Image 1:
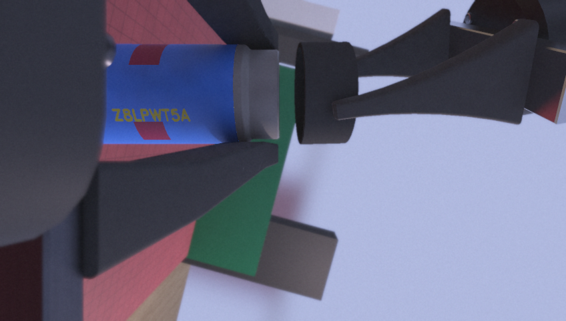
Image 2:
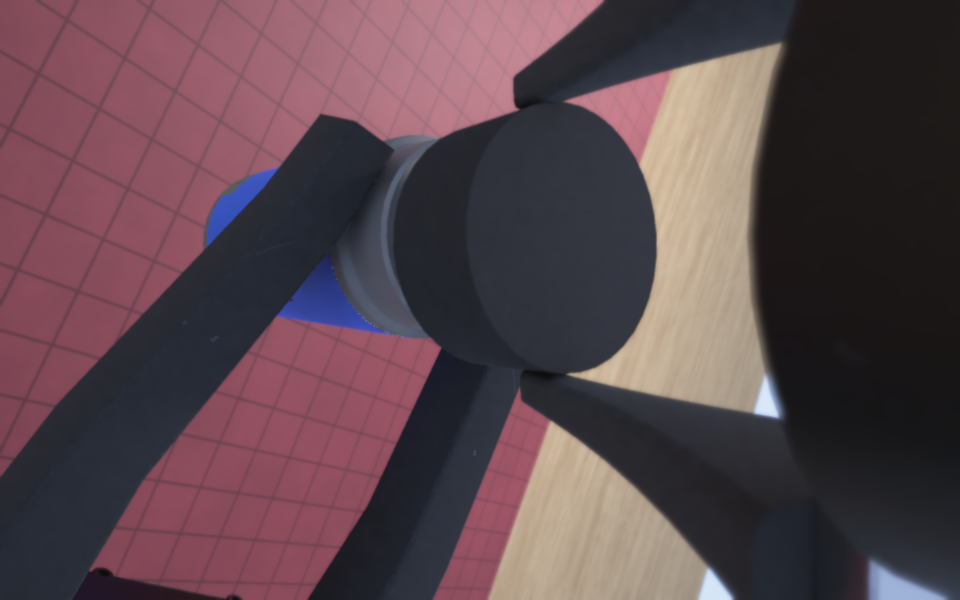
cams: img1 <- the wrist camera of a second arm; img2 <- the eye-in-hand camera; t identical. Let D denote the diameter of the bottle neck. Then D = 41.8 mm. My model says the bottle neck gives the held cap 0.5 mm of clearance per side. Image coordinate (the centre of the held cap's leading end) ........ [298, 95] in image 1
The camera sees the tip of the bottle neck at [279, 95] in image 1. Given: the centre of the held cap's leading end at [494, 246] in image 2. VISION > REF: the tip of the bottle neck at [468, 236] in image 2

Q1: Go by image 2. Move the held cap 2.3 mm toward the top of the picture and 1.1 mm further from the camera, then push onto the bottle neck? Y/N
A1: No. Tilt the held cap's back end 3° toward the bottom of the picture, pivoting on its leading end. Then make that move, and guide it straight on.
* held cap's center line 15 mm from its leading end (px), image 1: [330, 94]
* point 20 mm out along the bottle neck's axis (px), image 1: [320, 95]
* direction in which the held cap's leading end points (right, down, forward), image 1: [-1.00, 0.03, -0.05]
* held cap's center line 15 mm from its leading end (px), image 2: [546, 241]
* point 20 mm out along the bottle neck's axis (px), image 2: [534, 233]
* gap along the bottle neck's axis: 9.5 mm
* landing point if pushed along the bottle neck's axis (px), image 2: [464, 247]
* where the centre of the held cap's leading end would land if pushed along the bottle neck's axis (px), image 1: [279, 95]

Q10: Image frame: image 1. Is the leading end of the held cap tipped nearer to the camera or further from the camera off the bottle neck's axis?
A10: nearer
